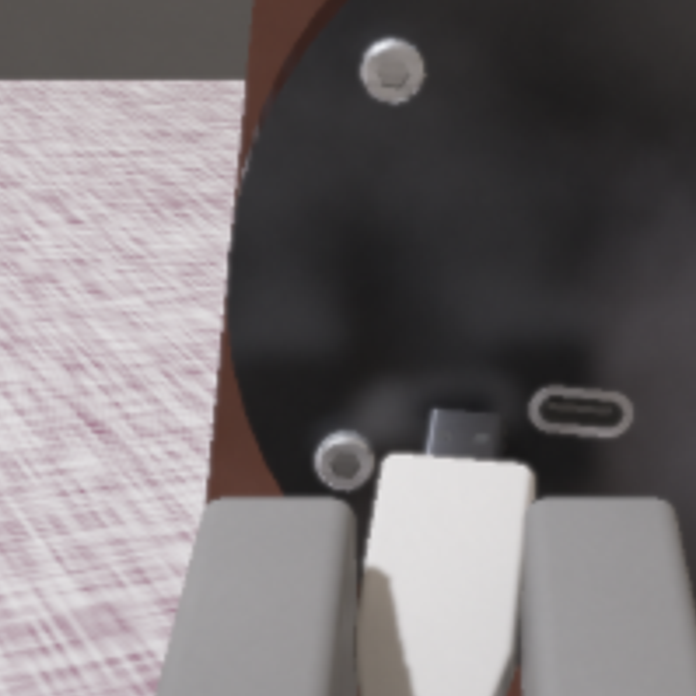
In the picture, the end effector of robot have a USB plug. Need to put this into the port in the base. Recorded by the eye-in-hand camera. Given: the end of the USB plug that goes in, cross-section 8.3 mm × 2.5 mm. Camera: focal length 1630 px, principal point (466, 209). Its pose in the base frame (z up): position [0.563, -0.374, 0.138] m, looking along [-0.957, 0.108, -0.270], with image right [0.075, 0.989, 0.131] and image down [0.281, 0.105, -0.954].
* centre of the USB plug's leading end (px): (467, 417)
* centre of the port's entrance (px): (581, 411)
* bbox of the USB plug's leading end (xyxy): [427, 407, 507, 426]
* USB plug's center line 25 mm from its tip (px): (436, 640)
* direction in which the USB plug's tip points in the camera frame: [0.11, -0.72, 0.68]
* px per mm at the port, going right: 9.7
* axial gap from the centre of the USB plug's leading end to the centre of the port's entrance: 2.1 mm
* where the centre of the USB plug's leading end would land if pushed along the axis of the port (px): (465, 409)

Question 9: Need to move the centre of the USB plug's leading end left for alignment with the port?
no

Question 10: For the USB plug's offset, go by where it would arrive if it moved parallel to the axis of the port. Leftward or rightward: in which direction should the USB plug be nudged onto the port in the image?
Rightward

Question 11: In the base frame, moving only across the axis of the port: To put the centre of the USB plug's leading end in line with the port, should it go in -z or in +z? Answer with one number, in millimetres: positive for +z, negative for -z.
0.9

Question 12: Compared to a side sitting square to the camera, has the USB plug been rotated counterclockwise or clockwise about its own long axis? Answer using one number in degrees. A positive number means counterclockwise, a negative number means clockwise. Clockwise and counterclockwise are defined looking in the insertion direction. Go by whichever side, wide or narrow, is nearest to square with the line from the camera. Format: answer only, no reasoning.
6

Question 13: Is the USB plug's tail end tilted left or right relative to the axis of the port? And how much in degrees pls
left, 17°

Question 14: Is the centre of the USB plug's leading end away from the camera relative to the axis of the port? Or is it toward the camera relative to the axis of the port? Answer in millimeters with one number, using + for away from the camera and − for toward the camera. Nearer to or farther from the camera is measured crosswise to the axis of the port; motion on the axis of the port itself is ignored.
-3.7

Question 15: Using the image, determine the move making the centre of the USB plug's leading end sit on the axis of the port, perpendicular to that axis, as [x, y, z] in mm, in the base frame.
[0.0, 12.0, 0.9]

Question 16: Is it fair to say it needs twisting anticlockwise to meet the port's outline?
No

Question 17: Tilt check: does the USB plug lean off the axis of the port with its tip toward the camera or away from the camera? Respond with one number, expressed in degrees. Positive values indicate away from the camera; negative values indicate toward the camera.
-28
